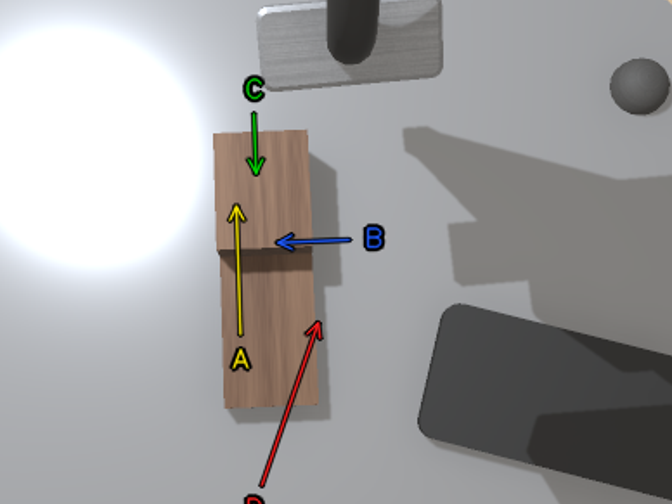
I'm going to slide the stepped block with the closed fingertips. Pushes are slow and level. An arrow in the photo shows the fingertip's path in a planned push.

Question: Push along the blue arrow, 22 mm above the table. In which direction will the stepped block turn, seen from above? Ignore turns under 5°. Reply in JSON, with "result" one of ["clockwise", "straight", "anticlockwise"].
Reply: {"result": "straight"}
